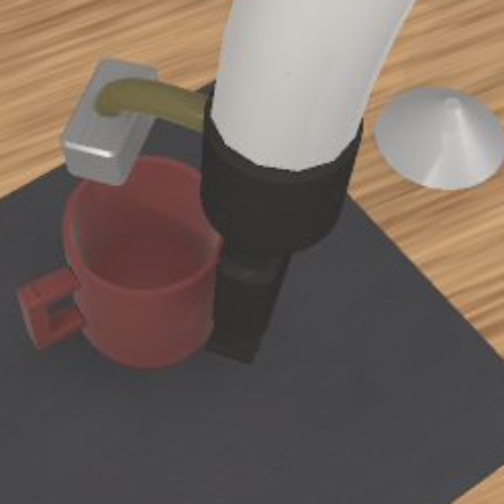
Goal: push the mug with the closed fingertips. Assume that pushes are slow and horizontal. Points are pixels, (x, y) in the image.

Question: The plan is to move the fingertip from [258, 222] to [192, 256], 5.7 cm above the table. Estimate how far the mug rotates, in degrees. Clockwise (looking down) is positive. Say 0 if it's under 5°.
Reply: 19

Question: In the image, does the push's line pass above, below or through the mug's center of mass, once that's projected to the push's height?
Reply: Below it

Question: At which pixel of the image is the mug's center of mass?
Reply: [136, 275]

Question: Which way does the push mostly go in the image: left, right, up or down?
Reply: left
